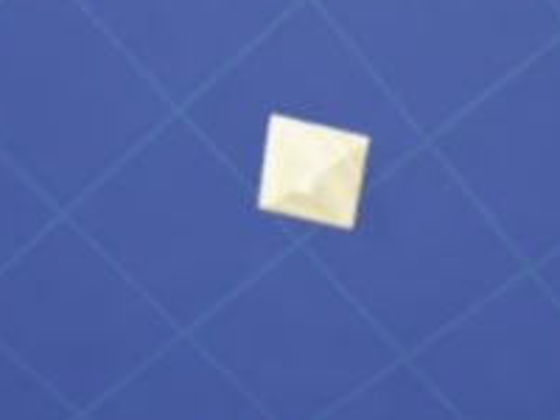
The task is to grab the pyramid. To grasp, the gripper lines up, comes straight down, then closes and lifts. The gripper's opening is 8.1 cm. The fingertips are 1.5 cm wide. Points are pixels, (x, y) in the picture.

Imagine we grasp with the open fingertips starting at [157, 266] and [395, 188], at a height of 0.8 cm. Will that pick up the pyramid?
No
